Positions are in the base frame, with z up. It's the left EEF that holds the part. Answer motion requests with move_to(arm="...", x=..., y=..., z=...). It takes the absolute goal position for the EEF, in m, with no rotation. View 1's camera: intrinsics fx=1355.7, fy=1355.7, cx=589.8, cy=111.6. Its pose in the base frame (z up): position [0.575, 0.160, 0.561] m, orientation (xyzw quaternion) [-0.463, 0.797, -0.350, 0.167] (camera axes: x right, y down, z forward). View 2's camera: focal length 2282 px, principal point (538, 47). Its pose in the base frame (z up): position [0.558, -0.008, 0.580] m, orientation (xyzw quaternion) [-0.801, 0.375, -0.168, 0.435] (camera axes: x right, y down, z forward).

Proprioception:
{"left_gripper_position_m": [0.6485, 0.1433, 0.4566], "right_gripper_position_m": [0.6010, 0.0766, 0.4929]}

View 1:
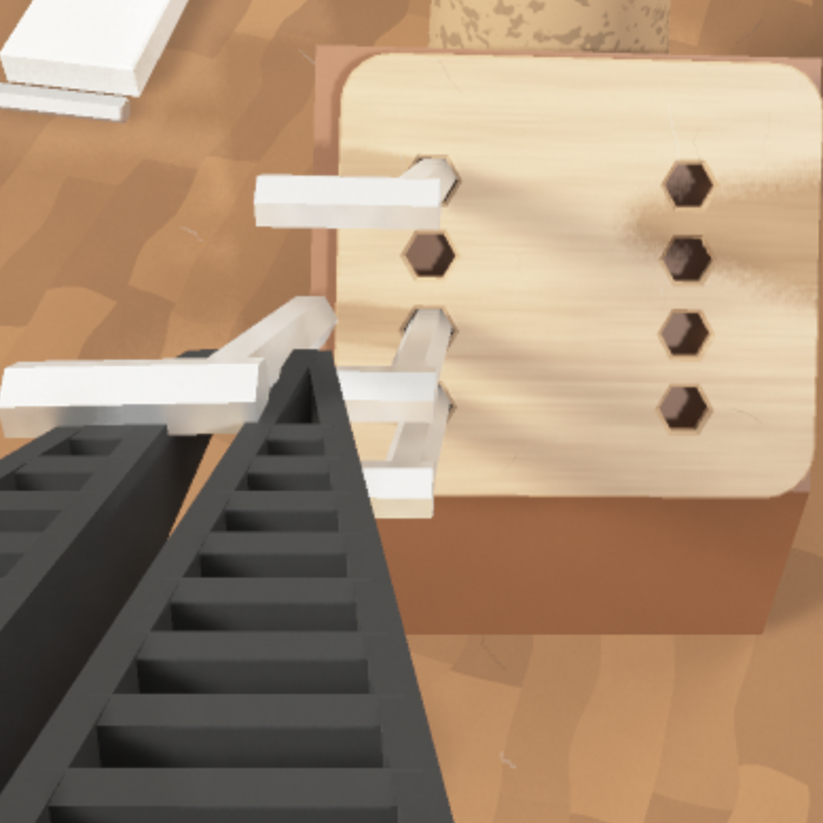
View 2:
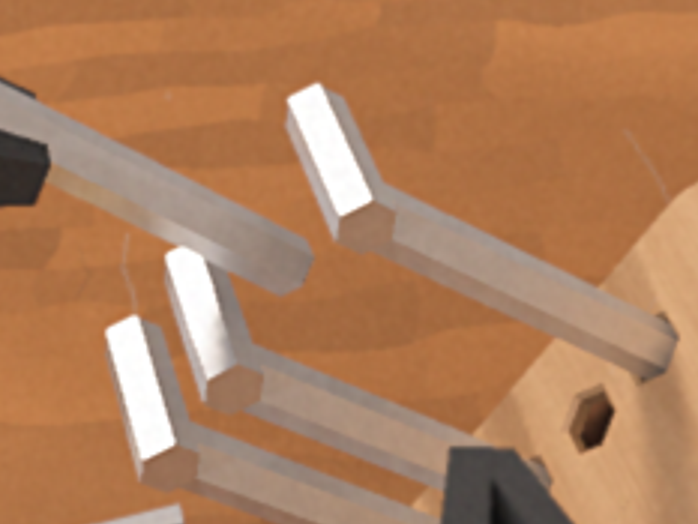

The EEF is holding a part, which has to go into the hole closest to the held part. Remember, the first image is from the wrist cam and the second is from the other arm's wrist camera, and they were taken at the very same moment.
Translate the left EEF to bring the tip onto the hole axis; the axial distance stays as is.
move_to(arm="left", x=0.6450, y=0.1321, z=0.4592)
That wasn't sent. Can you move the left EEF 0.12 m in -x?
move_to(arm="left", x=0.5285, y=0.1433, z=0.4566)
